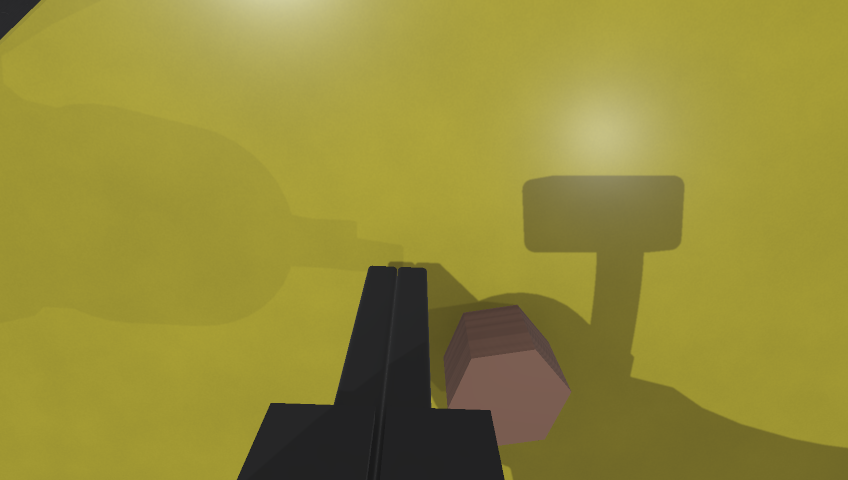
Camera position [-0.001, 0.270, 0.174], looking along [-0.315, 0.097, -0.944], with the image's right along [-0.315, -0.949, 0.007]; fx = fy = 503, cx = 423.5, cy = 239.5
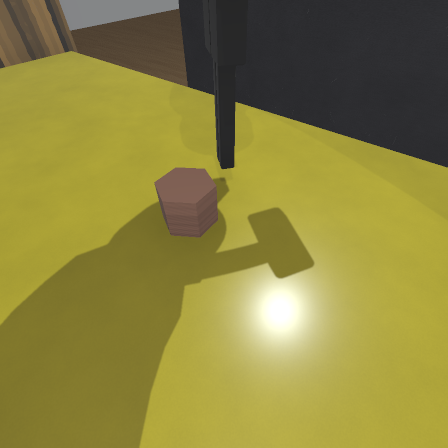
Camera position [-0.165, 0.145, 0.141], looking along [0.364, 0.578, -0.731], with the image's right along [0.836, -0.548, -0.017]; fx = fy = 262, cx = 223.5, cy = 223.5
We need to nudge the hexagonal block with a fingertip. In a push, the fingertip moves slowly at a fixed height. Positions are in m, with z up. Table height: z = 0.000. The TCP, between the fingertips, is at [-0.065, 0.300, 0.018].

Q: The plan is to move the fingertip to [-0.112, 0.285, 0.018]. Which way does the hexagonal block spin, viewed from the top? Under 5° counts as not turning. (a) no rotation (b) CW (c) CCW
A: c

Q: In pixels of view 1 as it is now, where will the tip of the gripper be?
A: [476, 382]

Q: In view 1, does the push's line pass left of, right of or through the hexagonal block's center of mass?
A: Left of it

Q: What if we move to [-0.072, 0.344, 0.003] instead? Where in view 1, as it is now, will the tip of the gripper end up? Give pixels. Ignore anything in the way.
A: [294, 315]
